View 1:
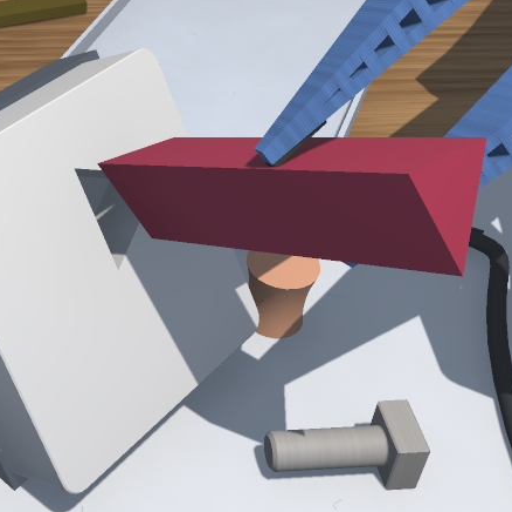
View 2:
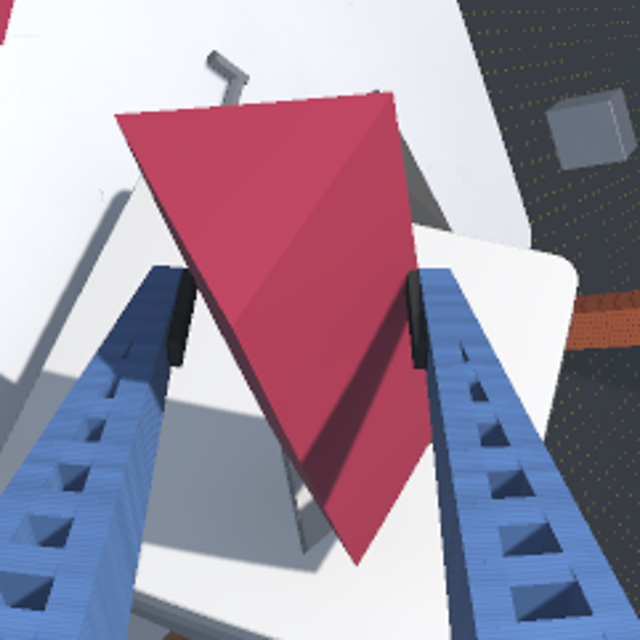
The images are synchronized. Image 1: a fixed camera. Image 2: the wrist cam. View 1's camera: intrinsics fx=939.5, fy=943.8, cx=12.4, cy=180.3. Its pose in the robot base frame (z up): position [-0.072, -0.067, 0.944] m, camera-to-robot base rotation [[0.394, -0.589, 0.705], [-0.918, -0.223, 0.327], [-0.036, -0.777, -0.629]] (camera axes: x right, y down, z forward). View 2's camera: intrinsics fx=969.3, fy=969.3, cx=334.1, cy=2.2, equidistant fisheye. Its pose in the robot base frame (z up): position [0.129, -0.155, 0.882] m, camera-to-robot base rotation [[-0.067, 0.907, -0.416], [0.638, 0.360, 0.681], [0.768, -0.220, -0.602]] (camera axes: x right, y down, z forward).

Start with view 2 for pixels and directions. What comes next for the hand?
Tilt the grasped peg's rear end 4° to the right and 3° nearer to the camera, pivoting on its tip. Turn it 18° clockwise, as seen from its rear end. Move the grasped peg 0.33 cm to the left and 0.61 cm further from the camera. Then push it straight in.
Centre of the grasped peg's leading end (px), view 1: x=141, y=179
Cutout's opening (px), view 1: x=118, y=204
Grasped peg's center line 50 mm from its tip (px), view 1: x=279, y=186
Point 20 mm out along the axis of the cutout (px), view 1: x=164, y=202
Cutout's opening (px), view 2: x=335, y=462
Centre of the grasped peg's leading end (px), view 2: x=356, y=474
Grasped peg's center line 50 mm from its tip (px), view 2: x=313, y=362
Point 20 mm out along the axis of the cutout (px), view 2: x=329, y=430
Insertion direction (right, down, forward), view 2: [0.06, 0.69, 0.72]
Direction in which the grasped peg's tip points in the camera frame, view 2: [0.14, 0.72, 0.68]
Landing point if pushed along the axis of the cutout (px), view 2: x=358, y=488
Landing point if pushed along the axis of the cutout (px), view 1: x=119, y=181
